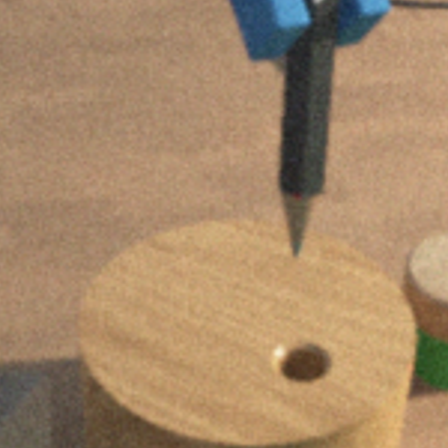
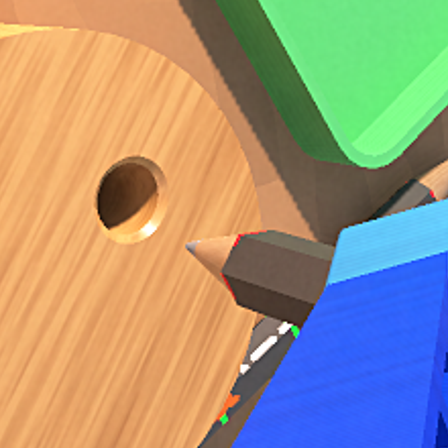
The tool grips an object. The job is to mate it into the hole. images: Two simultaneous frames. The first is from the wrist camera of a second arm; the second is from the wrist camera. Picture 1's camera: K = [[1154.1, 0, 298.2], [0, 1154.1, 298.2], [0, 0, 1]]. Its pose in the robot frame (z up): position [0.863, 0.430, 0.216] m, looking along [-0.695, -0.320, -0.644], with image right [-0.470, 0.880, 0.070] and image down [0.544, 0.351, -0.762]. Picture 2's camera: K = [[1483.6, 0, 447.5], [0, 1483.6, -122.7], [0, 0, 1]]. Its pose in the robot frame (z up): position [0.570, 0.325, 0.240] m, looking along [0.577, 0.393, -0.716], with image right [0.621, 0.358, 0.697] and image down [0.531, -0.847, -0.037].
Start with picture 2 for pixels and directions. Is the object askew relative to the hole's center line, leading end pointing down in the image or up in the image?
up
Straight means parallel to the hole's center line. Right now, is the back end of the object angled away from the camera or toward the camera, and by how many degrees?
Toward the camera, 4 degrees
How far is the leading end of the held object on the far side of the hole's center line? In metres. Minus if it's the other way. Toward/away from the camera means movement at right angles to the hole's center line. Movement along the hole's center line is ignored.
-0.0050
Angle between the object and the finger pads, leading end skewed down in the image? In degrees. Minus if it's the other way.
0
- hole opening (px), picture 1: (302, 361)
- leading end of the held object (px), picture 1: (296, 256)
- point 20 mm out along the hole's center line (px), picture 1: (309, 290)
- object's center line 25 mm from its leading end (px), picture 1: (303, 150)
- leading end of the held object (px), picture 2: (188, 246)
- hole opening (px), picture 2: (132, 199)
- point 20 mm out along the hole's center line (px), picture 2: (208, 216)
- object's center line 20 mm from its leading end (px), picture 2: (268, 271)
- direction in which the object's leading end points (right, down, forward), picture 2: [-0.64, 0.03, 0.77]
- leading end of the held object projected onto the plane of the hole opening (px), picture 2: (96, 223)
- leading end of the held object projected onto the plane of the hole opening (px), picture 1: (288, 342)
